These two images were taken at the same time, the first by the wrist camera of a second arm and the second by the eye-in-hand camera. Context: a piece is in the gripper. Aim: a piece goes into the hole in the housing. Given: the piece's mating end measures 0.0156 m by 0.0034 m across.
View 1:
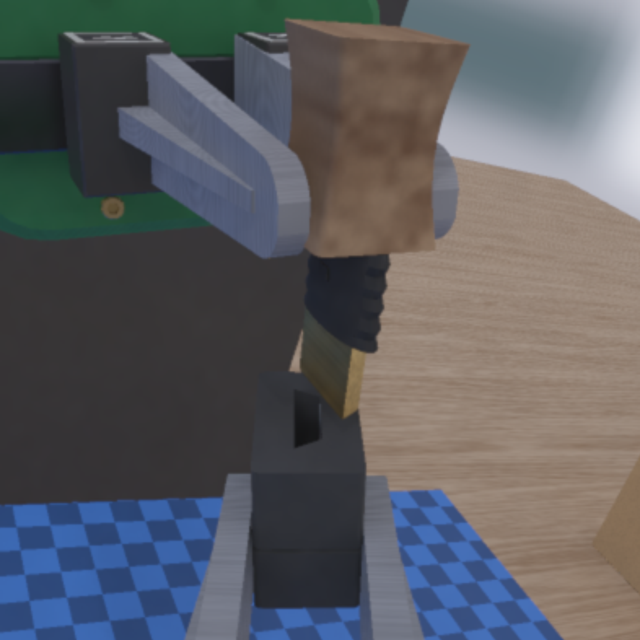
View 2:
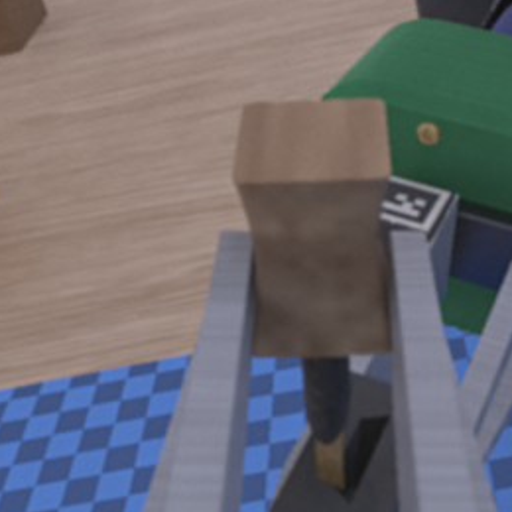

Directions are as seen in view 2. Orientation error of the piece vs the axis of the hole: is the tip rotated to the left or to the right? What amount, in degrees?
5 degrees right

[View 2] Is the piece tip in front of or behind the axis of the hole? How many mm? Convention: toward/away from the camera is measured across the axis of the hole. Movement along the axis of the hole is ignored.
1.2 mm in front

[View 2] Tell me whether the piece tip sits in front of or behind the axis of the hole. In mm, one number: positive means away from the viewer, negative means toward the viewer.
-1.2

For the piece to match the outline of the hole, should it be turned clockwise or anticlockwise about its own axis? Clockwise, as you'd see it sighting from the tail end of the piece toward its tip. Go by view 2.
clockwise

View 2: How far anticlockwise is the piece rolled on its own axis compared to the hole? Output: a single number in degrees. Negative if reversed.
+23

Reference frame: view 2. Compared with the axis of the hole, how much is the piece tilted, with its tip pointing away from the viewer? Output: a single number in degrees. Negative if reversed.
-1
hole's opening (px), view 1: (307, 417)
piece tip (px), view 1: (330, 392)
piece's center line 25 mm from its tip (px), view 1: (350, 229)
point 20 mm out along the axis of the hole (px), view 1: (309, 289)
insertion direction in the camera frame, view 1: [-0.01, 0.90, 0.43]
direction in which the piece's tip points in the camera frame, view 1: [-0.10, 0.90, 0.42]
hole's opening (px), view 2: (358, 453)
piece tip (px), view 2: (331, 445)
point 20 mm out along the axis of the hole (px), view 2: (366, 349)
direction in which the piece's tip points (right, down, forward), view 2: [0.04, 0.89, 0.46]
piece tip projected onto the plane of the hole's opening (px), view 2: (330, 458)
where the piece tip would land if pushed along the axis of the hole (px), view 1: (329, 408)
